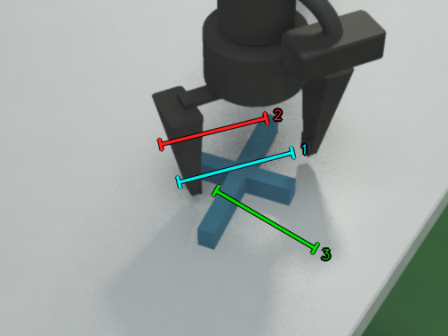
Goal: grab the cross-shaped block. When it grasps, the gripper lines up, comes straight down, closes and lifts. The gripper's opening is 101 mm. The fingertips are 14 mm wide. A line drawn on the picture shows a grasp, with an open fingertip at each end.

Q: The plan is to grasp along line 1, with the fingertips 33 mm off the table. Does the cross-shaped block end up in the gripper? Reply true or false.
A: false
